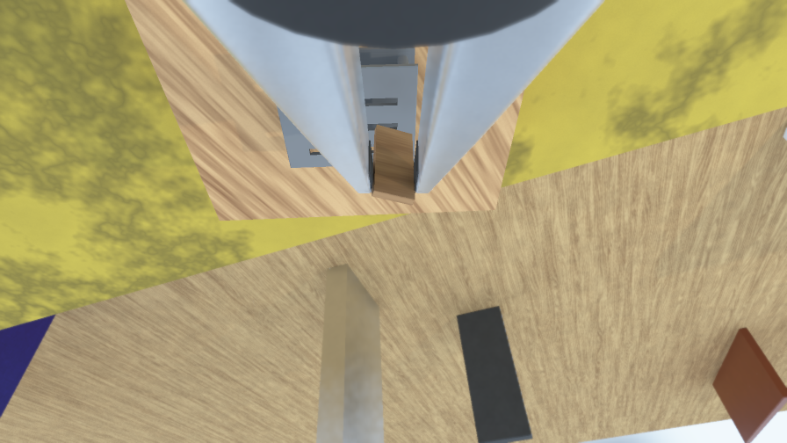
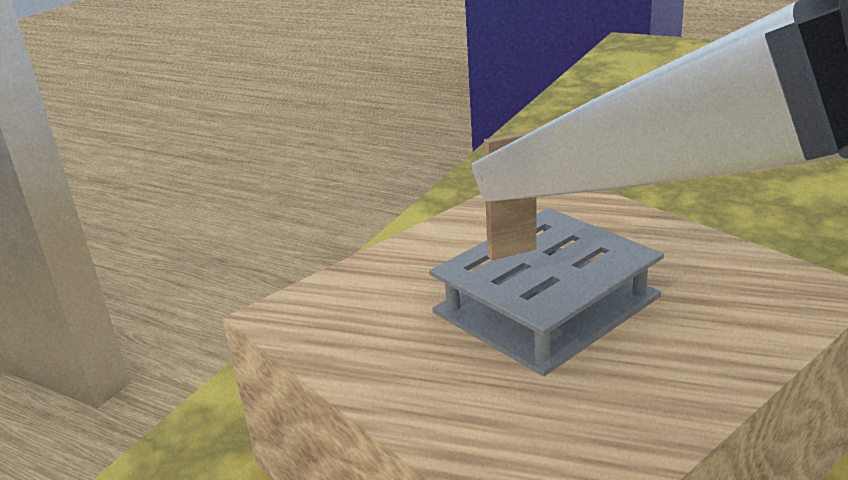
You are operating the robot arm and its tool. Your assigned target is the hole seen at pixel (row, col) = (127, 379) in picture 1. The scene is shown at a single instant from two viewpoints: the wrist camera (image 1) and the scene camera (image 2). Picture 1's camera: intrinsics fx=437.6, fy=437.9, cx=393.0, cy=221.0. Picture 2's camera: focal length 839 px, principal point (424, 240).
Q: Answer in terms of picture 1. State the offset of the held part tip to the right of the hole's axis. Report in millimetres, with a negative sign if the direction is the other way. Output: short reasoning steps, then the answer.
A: Tip at (393, 132), hole at (379, 127)
Gap along the axis ≈ 13.5 mm
Pushed straight in, it lands at (391, 114)
Its miss has a component of 13.3 px right
Scale that way ≈ 2.13 px/mm
Offset = 13.3 / 2.13 = 6.2 mm
So: 6.2
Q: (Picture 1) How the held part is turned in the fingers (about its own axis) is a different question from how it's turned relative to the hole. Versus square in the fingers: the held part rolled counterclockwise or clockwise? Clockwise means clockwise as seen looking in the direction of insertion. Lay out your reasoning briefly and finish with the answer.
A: Across its tip, its midline runs from (375, 127) to (410, 136)
Square in the fingers, that would run from (374, 132) to (412, 132)
So it's rolled about 18° clockwise
So: Clockwise
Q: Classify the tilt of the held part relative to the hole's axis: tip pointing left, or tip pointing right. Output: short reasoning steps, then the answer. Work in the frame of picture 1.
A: Tip at (393, 132)
30 mm back along its center line: (393, 179)
If it were straight, that would be at (397, 176)
The difference has a component of 4.1 px left
At about 2.51 px/mm, that's 4.1 / 2.51 = 1.6 mm
Its tail end leans asin(1.6 / 30) = 3° that way, so its tip points right
So: Right
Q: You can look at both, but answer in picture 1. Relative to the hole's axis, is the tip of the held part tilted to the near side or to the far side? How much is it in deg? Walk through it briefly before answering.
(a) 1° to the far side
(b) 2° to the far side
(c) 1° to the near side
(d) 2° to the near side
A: If it were straight, the held part would be seen about 36° from end-on
It's seen about 38° from end-on
Its tail end leans 38 - 36 = 2° to the far side, so its tip points to the near side
So: d
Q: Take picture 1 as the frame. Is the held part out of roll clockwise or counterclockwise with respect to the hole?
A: Clockwise
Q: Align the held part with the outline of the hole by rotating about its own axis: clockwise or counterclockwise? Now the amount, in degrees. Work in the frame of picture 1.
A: 18° counterclockwise
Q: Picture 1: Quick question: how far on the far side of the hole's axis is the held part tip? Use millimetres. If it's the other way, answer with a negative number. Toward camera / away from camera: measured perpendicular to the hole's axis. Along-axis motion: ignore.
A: -6.3
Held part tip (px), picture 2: (512, 253)
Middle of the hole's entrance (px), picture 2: (511, 273)
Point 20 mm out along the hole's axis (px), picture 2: (509, 223)
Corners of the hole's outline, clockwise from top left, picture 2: (489, 281), (523, 262), (531, 266), (497, 285)
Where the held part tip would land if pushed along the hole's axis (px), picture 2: (513, 287)
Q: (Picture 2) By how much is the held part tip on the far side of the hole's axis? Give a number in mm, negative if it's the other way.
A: -8.8
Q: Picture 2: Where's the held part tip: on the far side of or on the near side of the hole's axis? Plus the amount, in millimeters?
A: 8.8 mm to the near side
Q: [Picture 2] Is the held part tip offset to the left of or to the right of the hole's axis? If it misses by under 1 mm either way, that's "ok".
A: ok
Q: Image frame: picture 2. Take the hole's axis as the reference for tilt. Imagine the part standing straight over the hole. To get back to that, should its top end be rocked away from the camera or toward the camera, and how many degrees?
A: Toward the camera, 4 degrees.
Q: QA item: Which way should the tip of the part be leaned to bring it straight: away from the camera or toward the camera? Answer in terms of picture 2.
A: The tip should be leaned 4° away from the camera.
